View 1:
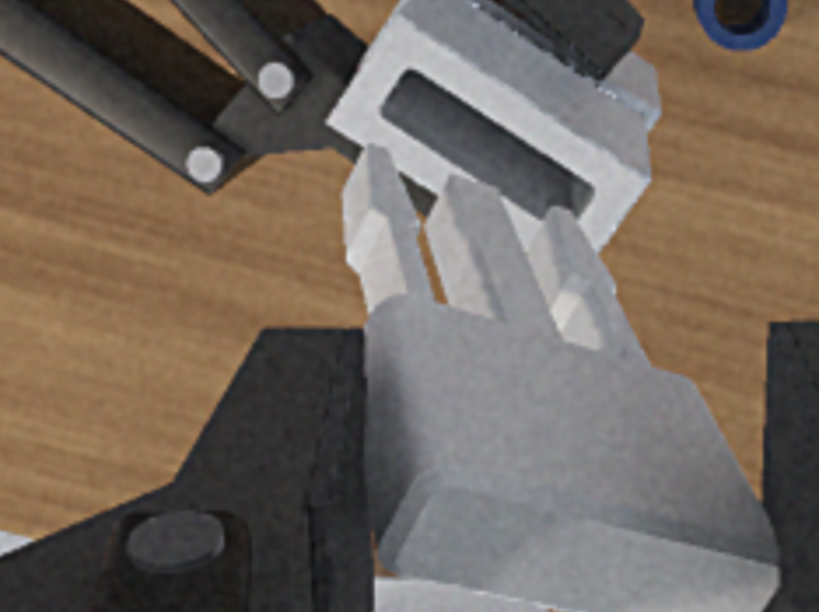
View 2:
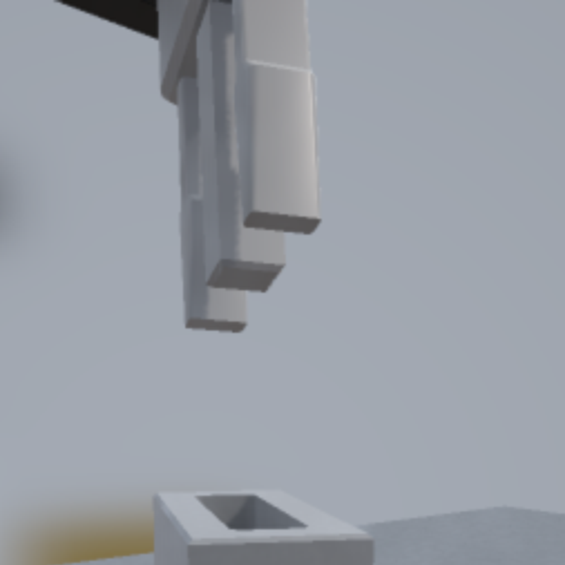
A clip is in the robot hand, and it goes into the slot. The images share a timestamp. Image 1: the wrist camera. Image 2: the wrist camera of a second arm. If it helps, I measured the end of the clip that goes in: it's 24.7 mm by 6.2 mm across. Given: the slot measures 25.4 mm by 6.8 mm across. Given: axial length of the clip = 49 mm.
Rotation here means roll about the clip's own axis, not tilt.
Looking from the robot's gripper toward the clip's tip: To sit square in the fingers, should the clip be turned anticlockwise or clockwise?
Anticlockwise
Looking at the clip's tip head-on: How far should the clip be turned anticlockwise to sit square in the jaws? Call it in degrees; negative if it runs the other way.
-27
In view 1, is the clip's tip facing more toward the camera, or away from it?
Away
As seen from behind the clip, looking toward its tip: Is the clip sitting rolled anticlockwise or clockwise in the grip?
Clockwise
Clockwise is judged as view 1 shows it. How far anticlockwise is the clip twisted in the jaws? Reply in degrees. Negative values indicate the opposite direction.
-27
